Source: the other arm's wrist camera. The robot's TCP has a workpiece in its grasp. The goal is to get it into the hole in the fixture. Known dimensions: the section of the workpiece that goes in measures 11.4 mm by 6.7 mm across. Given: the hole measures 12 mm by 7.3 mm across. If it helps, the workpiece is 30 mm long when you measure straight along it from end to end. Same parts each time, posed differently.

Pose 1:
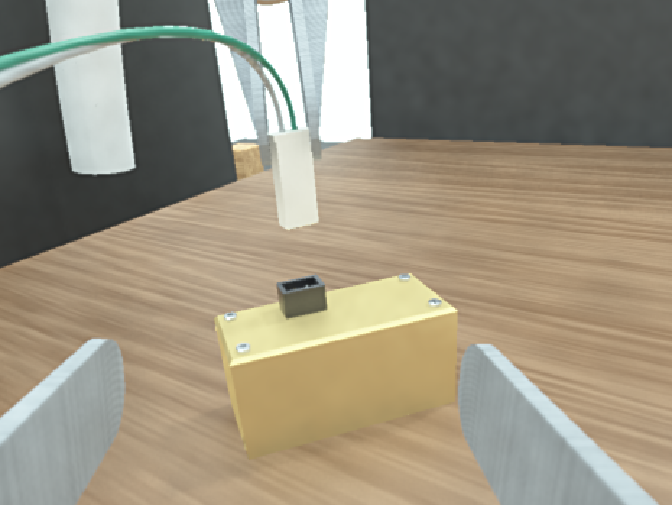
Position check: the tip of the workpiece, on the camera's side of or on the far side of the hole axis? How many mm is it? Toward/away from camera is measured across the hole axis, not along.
Far side, 2.3 mm

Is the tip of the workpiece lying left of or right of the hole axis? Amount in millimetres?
Right, 2.0 mm

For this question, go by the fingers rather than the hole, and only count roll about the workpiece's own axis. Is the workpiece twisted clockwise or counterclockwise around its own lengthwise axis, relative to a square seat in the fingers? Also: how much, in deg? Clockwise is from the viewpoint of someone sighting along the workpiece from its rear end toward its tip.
Counterclockwise, 22°

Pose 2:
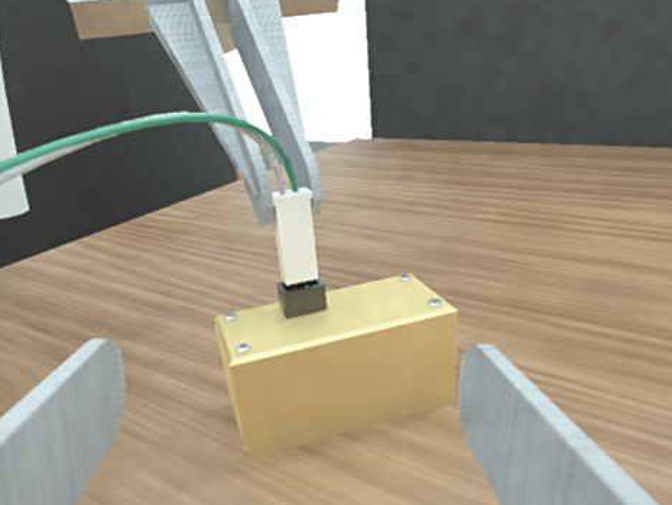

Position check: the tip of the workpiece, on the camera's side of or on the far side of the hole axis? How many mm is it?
0.0 mm

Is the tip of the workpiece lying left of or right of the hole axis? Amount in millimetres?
0.0 mm

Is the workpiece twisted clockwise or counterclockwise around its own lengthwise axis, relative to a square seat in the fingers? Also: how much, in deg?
0°

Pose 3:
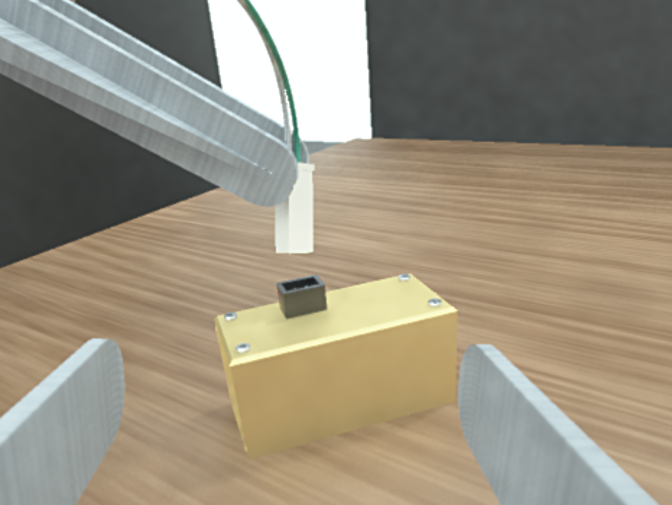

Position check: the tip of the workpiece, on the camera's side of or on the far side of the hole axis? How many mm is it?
Far side, 5.3 mm

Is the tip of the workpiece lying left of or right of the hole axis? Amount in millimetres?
Left, 0.7 mm

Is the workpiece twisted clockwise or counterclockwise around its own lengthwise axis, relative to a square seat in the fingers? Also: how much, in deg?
Clockwise, 32°

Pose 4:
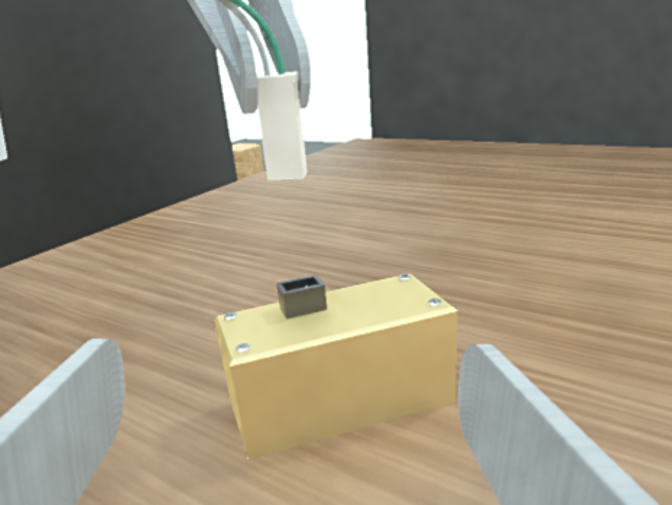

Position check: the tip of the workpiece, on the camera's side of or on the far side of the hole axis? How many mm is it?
Far side, 0.2 mm

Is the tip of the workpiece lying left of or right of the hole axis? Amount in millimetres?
Right, 0.1 mm

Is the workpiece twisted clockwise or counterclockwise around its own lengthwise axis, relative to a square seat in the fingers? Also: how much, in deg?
Clockwise, 26°

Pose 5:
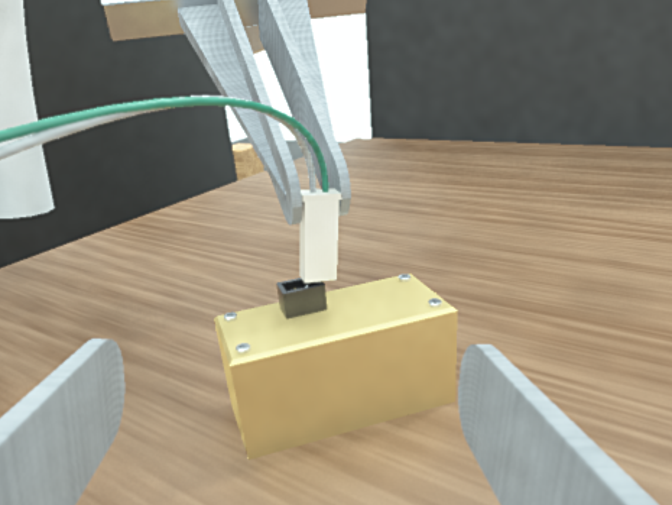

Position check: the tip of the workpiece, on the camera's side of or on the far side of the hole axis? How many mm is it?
Far side, 1.2 mm

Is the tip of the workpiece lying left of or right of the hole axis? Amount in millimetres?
Right, 6.3 mm

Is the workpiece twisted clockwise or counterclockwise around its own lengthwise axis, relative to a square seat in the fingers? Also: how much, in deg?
0°

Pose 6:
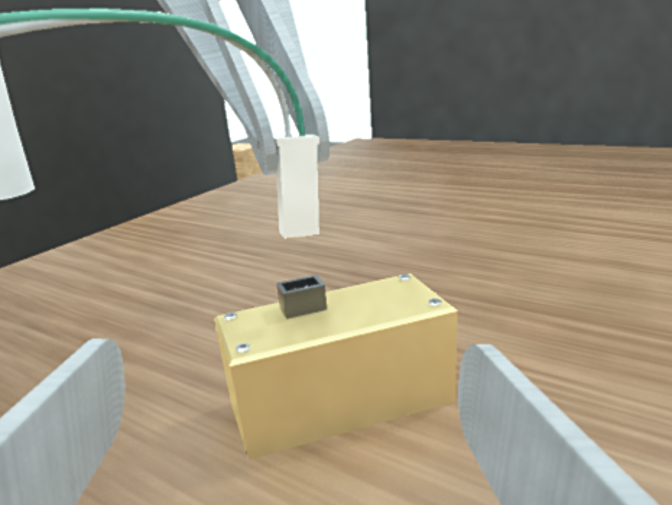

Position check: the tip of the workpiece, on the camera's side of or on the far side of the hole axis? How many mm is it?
Camera's side, 5.5 mm

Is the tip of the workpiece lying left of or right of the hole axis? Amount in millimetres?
Right, 1.5 mm

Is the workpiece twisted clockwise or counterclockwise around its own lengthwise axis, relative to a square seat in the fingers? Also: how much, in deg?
0°
